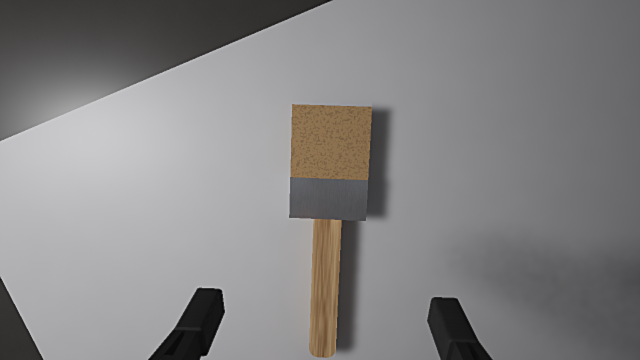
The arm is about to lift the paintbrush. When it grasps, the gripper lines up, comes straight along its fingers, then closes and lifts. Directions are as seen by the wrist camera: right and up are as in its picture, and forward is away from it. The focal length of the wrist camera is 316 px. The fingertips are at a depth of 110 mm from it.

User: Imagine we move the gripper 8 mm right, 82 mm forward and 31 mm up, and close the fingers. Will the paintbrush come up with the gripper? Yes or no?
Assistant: No

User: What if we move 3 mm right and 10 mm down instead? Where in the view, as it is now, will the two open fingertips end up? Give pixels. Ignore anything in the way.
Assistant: [231, 330] and [436, 339]

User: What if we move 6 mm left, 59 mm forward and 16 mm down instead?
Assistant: [246, 288] and [379, 293]

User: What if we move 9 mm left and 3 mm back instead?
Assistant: [196, 304] and [406, 312]

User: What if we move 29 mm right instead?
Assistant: [308, 300] and [514, 309]
